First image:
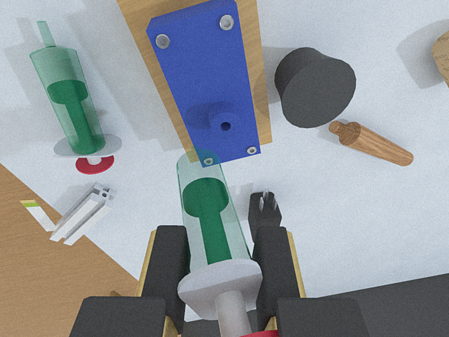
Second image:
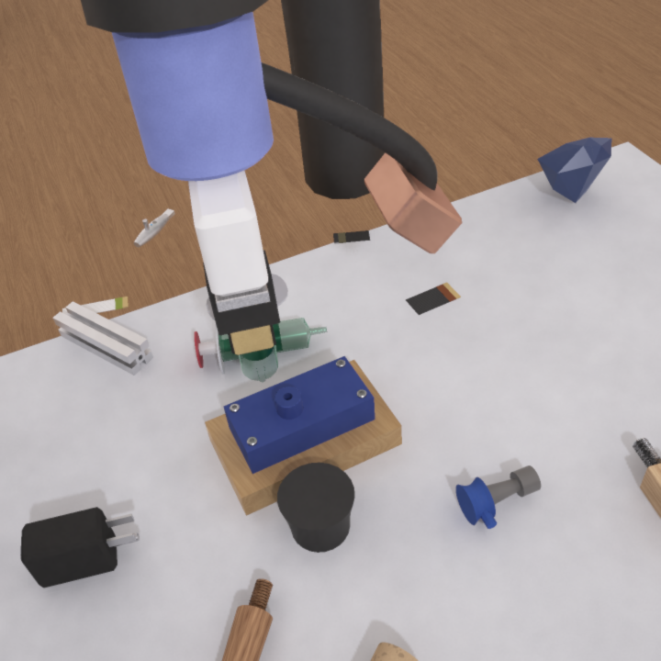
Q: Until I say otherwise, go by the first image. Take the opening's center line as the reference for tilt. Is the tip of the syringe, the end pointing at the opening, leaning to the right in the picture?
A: No
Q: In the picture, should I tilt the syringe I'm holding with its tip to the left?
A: No
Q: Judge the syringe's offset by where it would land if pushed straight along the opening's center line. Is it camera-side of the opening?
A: No.
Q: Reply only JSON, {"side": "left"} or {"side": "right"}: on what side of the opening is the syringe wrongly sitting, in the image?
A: {"side": "left"}
